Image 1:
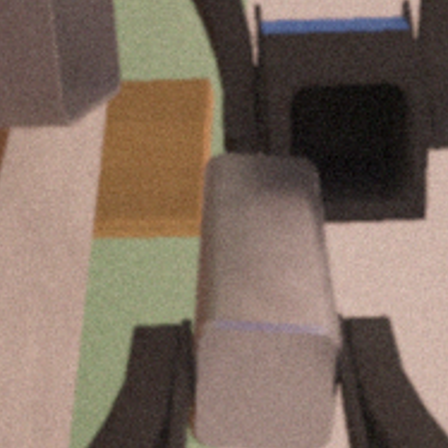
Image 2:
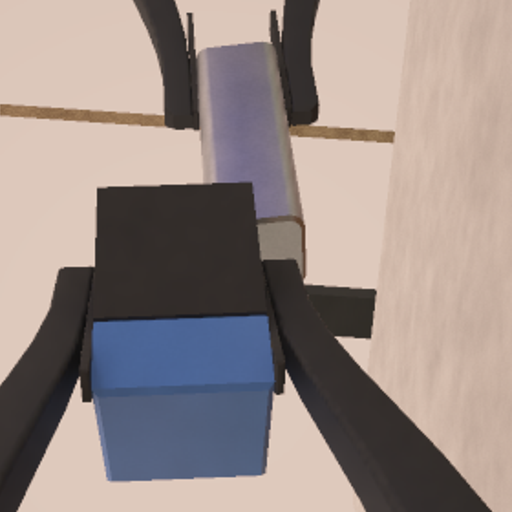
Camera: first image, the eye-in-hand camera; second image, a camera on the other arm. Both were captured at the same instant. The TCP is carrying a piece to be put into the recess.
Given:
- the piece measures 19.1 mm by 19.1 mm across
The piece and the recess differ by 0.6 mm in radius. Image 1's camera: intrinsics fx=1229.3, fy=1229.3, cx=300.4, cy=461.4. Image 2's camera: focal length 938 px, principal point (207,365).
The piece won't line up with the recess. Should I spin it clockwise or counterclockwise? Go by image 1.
Spin it 6° counterclockwise.
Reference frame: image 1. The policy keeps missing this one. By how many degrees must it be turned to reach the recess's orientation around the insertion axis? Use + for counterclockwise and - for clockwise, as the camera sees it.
6°
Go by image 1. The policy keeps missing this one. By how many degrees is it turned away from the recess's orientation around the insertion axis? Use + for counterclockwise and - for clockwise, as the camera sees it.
-6°
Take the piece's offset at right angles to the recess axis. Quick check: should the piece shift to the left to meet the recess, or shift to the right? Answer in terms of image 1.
It should shift to the right.
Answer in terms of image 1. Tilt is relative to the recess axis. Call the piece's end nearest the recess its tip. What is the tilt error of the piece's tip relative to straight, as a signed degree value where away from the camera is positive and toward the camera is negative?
-4°
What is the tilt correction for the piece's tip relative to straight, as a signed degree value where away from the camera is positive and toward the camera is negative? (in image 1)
+4°
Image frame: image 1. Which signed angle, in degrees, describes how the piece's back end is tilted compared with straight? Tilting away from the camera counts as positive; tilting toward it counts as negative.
+4°
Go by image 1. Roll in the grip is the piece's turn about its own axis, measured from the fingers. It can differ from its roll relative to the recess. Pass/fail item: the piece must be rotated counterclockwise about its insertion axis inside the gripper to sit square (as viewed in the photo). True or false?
True
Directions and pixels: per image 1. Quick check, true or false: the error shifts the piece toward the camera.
False
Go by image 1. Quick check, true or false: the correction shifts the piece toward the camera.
True
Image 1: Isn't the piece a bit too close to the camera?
No
